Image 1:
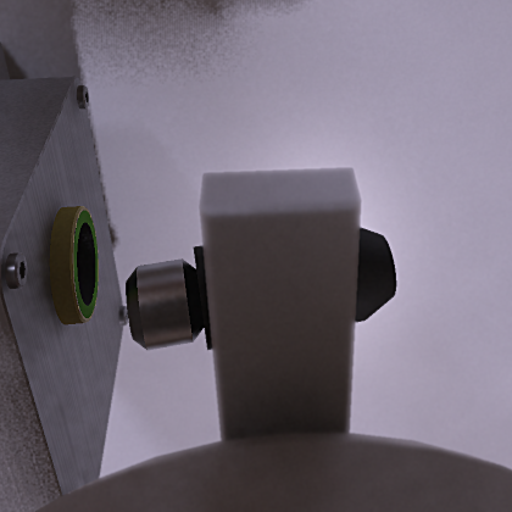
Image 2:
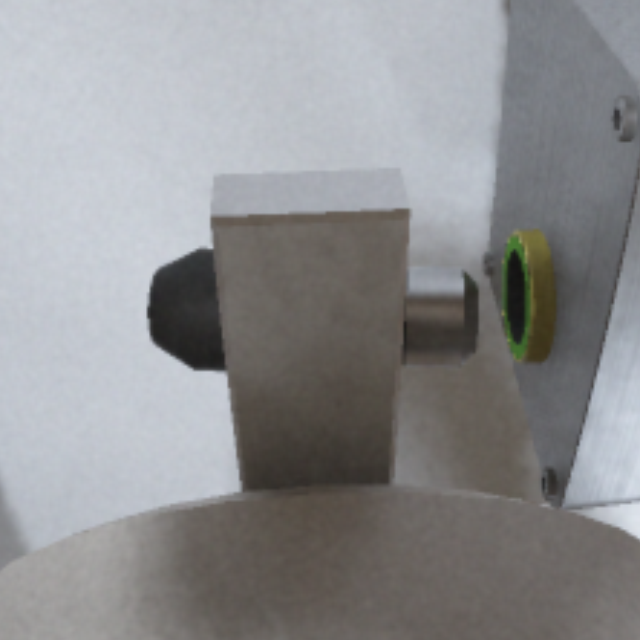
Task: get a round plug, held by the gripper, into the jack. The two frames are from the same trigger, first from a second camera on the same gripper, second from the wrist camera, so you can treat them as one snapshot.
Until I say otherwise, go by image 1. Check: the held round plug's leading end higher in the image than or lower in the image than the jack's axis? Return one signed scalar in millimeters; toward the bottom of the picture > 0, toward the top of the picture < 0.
10

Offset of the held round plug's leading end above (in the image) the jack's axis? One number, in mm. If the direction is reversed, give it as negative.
-10

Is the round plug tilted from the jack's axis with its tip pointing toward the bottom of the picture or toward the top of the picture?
down

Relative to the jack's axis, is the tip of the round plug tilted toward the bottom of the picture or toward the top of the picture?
down
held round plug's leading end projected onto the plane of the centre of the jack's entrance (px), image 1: (82, 313)
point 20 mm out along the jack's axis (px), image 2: (405, 302)
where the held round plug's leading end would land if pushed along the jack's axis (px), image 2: (530, 315)
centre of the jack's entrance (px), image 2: (515, 297)
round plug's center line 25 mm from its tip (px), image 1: (253, 288)
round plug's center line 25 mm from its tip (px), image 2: (325, 314)
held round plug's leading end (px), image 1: (130, 309)
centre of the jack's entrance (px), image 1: (86, 263)
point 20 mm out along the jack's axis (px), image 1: (183, 256)
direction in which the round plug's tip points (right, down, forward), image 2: [1.00, 0.02, -0.08]

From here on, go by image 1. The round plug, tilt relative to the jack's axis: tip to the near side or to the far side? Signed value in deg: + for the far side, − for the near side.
-4

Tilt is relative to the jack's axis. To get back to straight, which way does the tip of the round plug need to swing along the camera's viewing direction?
Away from the camera
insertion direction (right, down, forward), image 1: [-0.99, 0.06, -0.09]

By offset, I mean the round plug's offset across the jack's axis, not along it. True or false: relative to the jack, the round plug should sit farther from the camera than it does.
True

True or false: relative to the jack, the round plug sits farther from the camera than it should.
False
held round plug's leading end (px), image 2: (475, 318)

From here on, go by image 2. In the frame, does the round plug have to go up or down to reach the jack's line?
It has to go up in the frame.

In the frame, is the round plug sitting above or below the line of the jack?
Below

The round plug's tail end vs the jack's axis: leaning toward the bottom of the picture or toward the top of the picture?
up

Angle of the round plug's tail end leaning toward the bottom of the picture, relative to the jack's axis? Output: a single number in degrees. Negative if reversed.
-3
